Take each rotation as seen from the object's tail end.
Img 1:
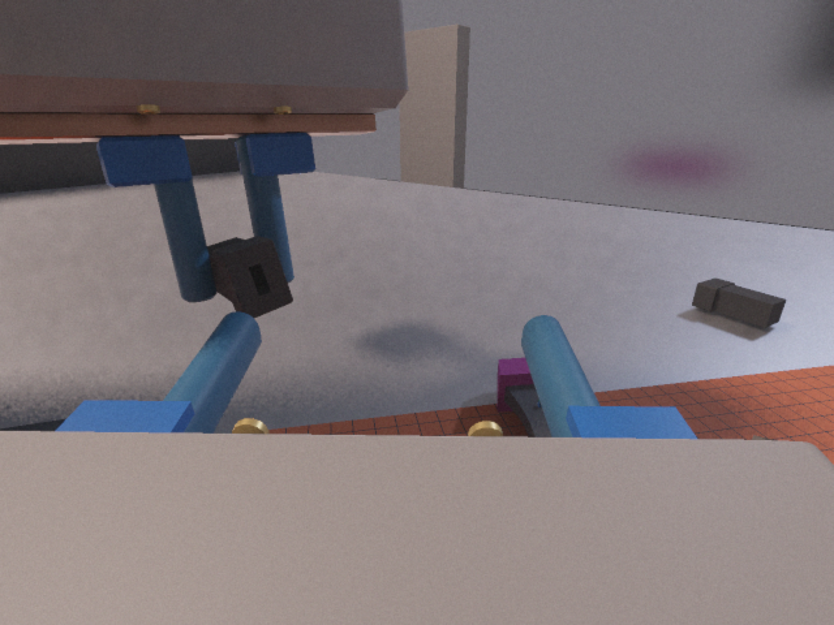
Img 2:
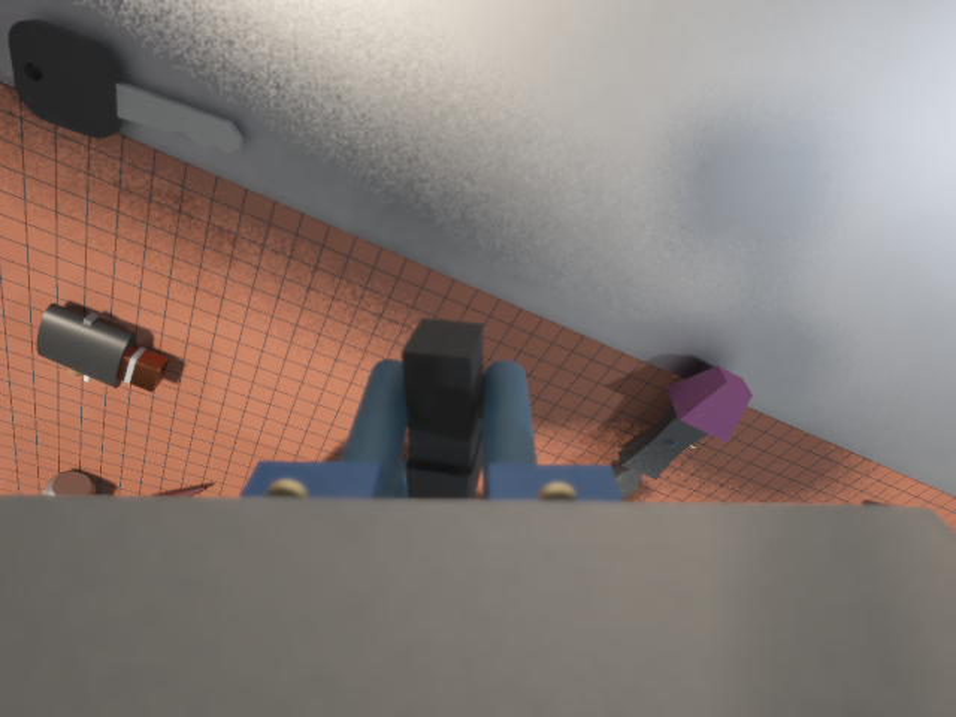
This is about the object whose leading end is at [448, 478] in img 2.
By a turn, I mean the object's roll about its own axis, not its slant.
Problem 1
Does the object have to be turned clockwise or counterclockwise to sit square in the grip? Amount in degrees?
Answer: counterclockwise, 9.5°
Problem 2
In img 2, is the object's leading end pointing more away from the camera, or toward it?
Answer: away
